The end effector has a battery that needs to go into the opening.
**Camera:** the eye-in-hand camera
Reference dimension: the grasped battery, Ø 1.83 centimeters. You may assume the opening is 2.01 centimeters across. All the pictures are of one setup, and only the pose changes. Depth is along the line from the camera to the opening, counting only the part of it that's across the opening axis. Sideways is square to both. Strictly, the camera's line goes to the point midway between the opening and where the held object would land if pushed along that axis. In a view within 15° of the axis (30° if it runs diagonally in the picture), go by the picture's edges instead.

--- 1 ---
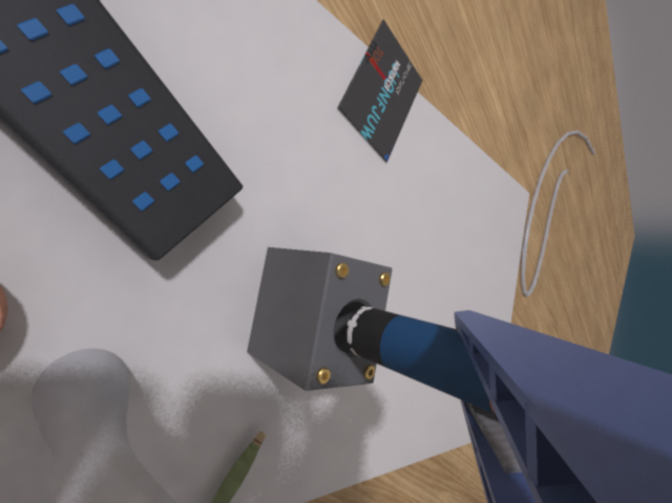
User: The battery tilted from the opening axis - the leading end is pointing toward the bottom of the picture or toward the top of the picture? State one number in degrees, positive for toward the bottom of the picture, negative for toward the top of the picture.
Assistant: 0

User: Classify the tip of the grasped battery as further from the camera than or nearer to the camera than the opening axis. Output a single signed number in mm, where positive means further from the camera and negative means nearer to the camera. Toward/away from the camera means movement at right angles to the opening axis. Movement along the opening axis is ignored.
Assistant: 0

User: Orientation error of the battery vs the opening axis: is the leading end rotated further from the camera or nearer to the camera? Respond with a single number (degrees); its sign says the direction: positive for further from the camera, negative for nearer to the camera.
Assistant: 0
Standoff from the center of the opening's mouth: 4 mm

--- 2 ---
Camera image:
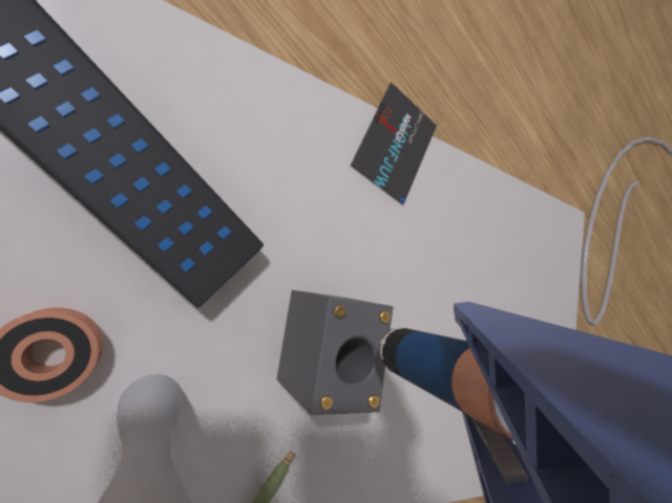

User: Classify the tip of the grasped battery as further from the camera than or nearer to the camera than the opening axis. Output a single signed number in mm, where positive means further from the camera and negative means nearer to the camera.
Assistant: +5

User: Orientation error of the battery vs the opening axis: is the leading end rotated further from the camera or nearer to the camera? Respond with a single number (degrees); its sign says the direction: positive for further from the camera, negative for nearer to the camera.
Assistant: +16
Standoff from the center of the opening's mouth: 18 mm

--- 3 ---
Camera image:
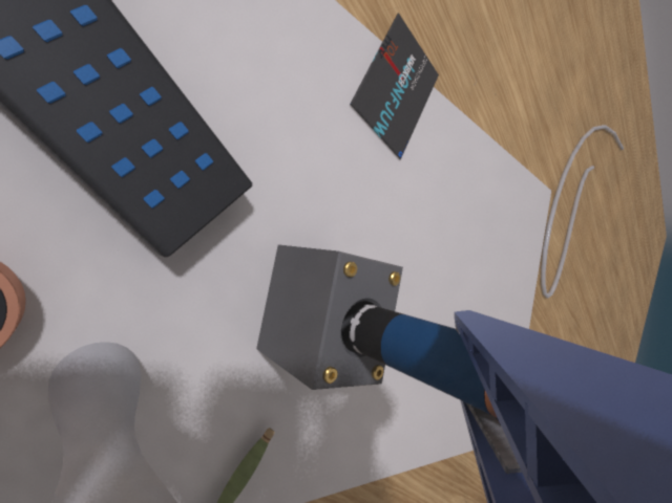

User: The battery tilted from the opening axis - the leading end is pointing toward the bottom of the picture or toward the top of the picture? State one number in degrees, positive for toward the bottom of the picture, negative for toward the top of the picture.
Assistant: 0

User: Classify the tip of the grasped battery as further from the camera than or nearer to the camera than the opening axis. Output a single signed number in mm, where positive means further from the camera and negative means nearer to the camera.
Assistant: +1

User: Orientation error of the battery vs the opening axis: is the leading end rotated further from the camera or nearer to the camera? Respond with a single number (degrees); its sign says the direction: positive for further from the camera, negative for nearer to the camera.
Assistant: 0
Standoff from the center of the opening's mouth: 0 mm

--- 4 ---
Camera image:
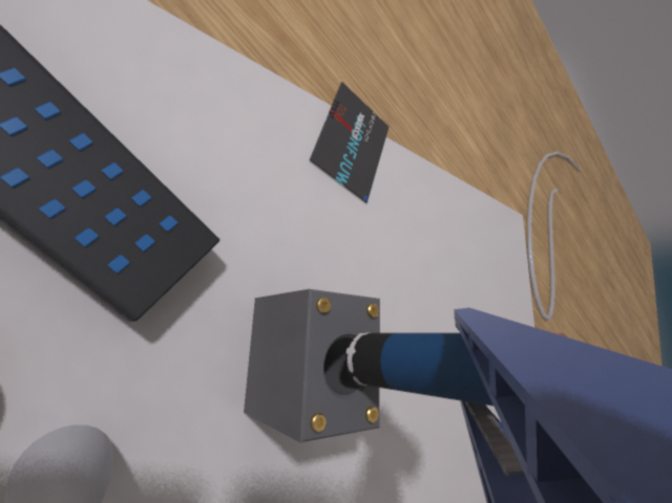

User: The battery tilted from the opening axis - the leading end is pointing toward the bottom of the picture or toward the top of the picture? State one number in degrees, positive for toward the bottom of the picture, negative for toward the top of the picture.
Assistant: +1

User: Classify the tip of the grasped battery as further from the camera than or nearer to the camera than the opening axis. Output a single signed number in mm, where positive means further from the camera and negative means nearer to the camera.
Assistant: +5

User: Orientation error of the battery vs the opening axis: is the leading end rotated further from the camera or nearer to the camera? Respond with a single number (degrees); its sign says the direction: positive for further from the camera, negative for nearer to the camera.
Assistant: -3
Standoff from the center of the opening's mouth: 1 mm

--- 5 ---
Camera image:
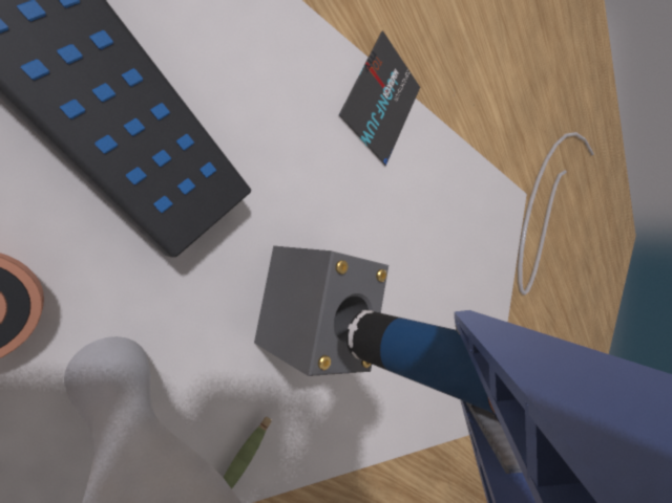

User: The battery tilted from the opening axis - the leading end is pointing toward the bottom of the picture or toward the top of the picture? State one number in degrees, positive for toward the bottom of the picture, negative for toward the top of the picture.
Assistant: +2

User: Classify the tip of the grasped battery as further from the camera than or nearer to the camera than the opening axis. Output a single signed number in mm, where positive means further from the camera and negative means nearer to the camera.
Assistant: -5

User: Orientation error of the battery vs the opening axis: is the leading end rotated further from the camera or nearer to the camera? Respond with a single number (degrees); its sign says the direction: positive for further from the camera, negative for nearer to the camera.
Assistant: +1
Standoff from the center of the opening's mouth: 12 mm

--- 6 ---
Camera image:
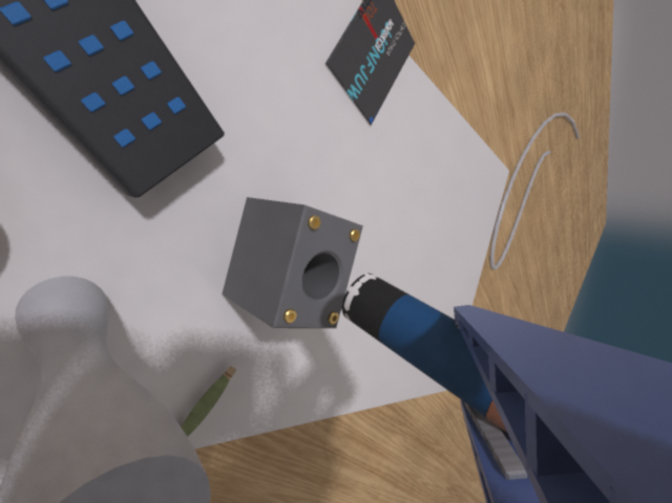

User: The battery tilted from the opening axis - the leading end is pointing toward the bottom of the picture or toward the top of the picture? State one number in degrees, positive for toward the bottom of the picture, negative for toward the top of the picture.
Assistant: -9

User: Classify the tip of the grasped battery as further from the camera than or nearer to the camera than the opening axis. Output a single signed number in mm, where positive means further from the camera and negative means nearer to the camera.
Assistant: -3

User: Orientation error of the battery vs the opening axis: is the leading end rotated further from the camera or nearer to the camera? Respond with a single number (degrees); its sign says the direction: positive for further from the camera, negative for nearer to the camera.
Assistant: -8
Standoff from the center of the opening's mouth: 24 mm

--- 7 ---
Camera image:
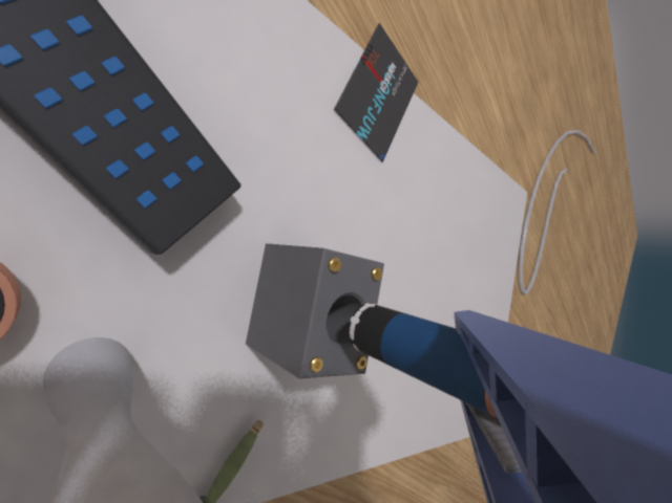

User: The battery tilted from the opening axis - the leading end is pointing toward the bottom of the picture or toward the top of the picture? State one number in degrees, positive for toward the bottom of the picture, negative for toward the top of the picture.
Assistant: -2

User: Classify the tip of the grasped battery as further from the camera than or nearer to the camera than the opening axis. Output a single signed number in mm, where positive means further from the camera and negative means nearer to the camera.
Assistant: 0

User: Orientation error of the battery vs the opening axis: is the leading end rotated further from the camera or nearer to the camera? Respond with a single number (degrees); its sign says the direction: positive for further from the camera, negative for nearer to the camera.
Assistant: +1
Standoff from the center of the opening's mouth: 10 mm

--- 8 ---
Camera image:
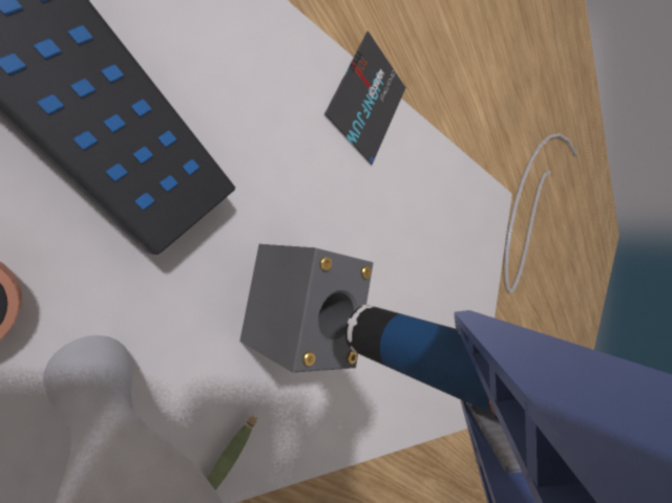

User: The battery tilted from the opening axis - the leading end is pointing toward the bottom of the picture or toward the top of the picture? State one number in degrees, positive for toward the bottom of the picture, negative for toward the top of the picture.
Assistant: -1

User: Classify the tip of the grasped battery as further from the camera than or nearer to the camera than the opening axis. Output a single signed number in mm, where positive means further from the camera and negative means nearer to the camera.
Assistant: -3

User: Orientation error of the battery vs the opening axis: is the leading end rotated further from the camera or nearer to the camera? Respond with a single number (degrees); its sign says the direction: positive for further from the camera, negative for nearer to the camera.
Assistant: +1
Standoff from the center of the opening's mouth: 17 mm
